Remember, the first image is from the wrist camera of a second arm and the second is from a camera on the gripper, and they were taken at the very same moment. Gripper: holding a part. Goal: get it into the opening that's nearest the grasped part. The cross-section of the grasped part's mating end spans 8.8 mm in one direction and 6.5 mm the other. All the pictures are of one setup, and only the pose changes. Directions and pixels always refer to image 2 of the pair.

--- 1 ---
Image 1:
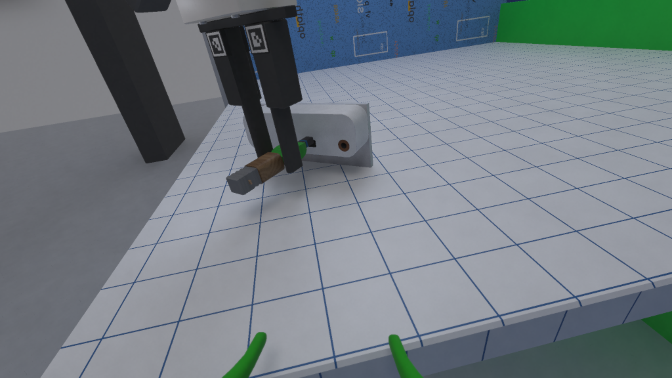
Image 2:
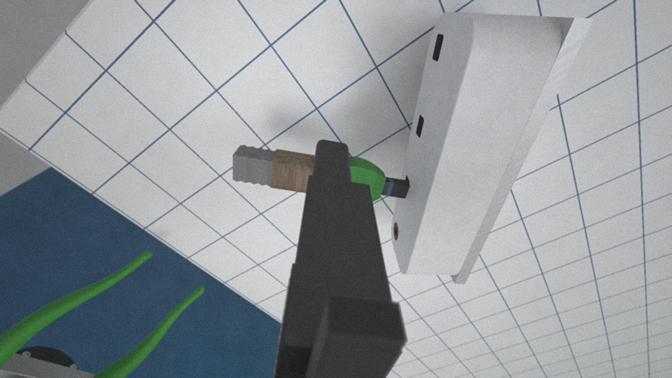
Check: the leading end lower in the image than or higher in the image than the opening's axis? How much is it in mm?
2 mm lower

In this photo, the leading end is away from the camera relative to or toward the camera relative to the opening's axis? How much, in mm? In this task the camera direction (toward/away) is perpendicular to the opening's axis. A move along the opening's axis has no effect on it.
4 mm toward

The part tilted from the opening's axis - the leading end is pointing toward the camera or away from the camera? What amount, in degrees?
3° away

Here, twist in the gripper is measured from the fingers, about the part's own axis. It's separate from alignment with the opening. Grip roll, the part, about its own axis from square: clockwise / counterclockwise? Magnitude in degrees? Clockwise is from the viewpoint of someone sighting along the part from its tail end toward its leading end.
3° counterclockwise

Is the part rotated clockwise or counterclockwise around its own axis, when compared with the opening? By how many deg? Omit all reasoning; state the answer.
3° counterclockwise

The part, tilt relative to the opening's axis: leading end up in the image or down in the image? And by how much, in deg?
8° down

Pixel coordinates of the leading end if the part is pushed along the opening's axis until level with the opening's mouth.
(408, 189)

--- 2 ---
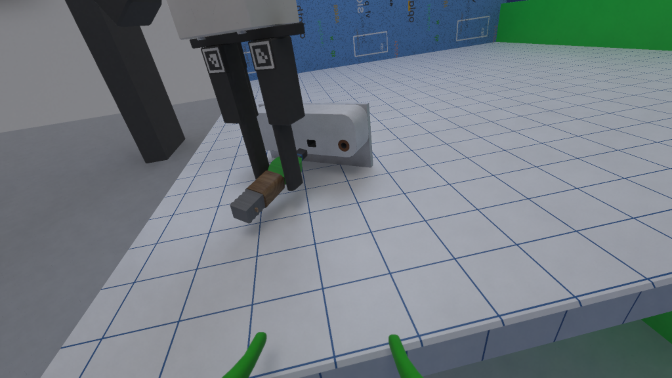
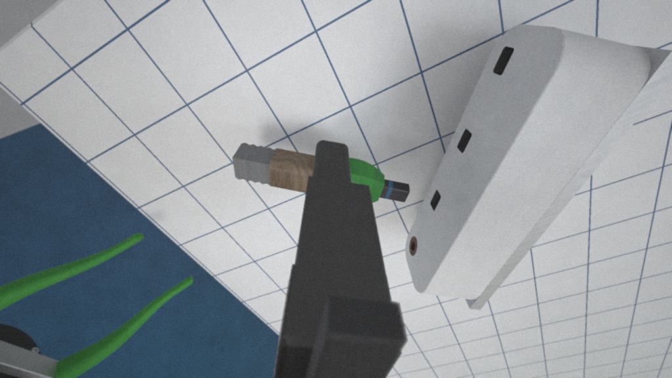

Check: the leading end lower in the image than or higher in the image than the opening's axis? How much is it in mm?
1 mm higher

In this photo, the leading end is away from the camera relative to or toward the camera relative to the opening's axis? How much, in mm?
2 mm away

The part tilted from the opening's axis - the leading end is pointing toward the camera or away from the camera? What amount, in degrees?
5° toward

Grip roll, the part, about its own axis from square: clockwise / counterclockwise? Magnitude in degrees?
12° clockwise

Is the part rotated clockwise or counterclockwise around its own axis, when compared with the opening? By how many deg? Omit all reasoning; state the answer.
12° clockwise

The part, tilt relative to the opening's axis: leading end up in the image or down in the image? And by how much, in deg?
2° down

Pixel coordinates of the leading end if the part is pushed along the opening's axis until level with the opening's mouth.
(434, 197)

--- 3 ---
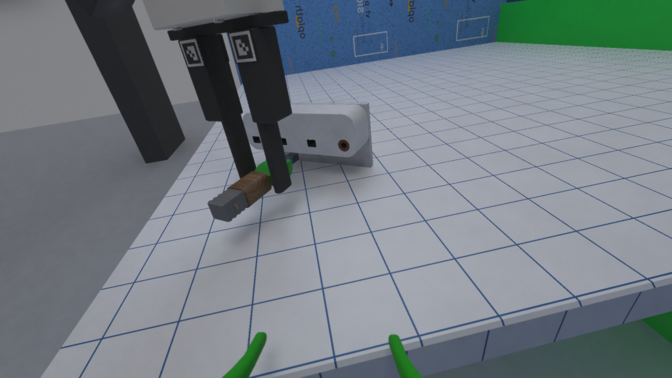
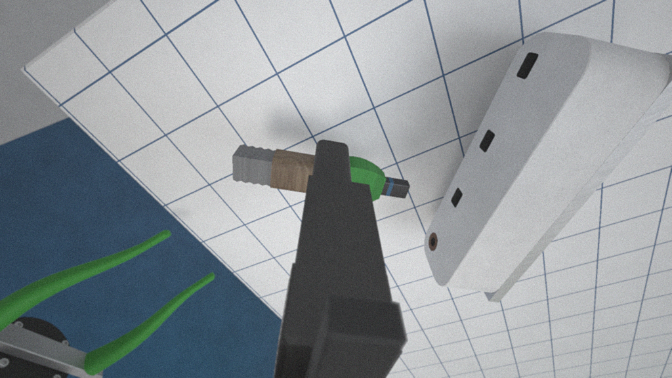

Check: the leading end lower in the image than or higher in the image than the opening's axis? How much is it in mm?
0 mm

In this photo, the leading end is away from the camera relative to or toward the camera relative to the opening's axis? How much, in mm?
0 mm

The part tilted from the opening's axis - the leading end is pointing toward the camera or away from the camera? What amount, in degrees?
0°

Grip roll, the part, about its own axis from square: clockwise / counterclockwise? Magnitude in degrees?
0°

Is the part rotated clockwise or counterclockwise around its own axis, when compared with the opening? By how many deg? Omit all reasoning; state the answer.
0°

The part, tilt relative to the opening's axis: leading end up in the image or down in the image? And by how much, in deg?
0°

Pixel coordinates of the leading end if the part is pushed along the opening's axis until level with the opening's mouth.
(456, 197)
